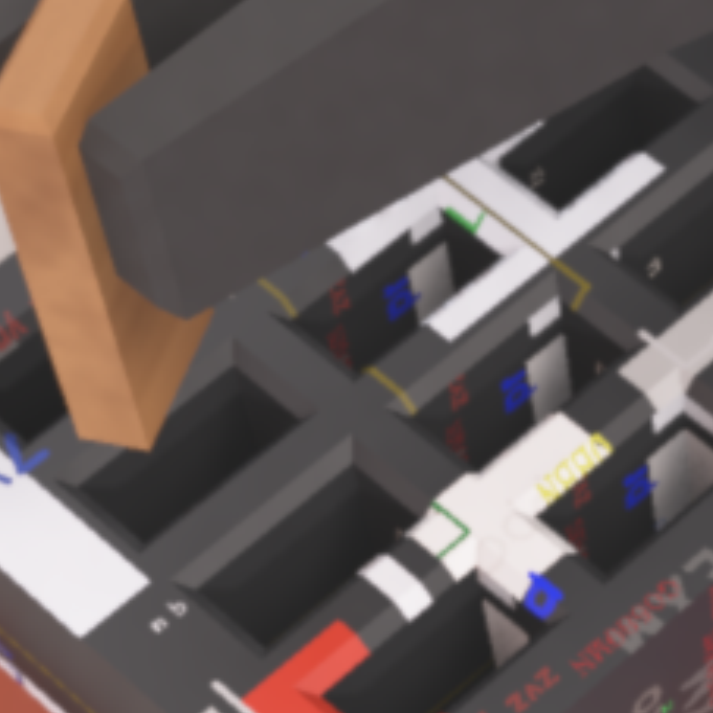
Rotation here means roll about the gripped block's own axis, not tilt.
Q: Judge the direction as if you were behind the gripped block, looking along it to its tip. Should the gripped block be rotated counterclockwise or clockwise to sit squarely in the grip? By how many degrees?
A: Clockwise, 29°

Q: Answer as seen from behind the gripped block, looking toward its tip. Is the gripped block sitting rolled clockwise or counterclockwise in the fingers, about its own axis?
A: Counterclockwise

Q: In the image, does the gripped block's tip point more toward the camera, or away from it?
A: Away

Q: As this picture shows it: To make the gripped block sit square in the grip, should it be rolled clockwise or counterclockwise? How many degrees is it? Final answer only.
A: Clockwise, 29°

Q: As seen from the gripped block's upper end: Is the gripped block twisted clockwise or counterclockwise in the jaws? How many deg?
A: Counterclockwise, 29°
